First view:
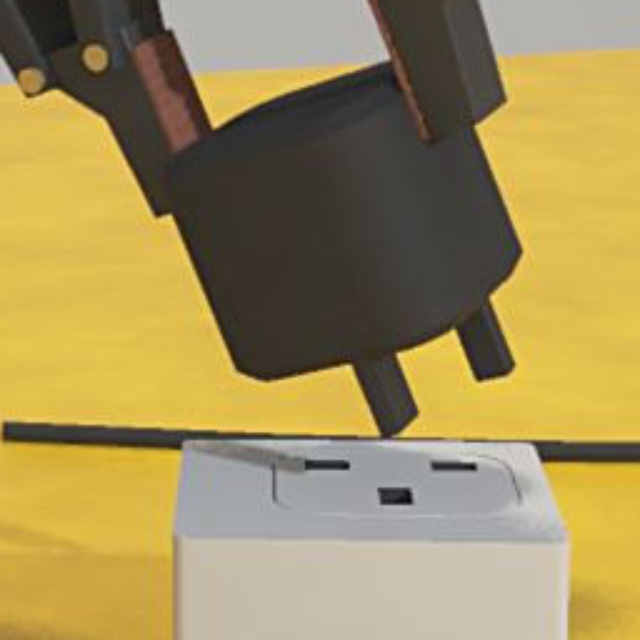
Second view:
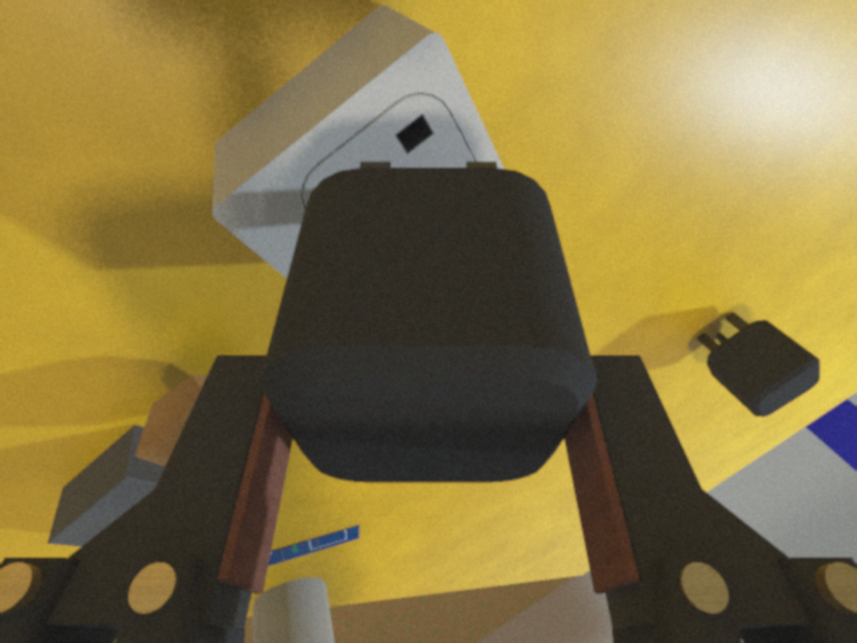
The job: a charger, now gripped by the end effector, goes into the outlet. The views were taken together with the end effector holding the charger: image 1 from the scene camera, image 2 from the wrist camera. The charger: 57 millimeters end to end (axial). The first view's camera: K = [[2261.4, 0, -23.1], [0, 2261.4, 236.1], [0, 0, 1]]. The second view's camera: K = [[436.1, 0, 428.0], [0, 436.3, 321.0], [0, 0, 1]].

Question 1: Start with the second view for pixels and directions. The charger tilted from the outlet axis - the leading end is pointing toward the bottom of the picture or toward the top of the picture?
up

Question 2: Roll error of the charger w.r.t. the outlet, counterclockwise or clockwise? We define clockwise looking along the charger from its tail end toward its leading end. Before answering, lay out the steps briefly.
Across its leading end, its midline runs from [366, 205] to [490, 205]
Matched to the outlet, that would run from [377, 228] to [485, 179]
So it's rolled about 29° clockwise
Answer: clockwise

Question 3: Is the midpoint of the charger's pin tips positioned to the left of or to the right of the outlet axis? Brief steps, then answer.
Leading end at [428, 205], outlet at [398, 192]
Gap along the axis ≈ 13.0 mm
Pushed straight in, it lands at [411, 181]
Its miss has a component of 13.7 px right
Scale that way ≈ 3.86 px/mm
Offset = 13.7 / 3.86 = 3.5 mm
Answer: right

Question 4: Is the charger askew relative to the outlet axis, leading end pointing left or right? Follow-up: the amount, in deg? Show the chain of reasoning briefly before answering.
Leading end at [428, 205]
50 mm back along its center line: [428, 403]
If it were straight, that would be at [537, 358]
The difference has a component of 99.0 px left
At about 6.13 px/mm, that's 99.0 / 6.13 = 16.2 mm
Its tail end leans asin(16.2 / 50) = 19° that way, so its leading end points right
Answer: 19 deg right

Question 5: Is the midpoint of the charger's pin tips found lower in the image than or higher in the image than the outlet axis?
higher

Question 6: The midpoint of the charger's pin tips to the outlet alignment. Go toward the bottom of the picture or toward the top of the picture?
down
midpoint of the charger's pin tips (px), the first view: [419, 409]
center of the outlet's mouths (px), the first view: [393, 482]
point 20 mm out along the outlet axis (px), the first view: [394, 370]
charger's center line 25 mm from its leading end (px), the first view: [365, 276]
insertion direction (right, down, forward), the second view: [-0.33, -0.64, 0.69]
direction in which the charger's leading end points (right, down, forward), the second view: [0.00, -0.80, 0.60]
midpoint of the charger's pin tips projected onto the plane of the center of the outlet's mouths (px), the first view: [418, 482]
